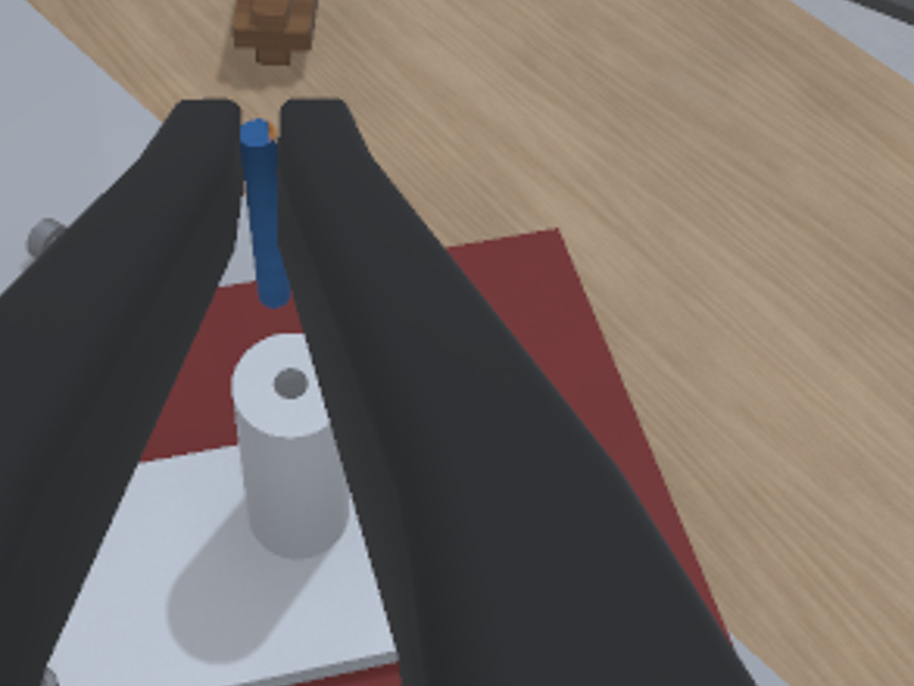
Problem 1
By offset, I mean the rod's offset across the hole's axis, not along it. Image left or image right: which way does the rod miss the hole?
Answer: Image left
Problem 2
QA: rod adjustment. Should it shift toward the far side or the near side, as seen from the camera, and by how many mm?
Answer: Far side, 7.4 mm
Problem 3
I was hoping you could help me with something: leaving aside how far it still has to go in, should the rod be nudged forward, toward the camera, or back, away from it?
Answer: back
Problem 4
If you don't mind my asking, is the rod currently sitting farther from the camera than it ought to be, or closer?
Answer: closer
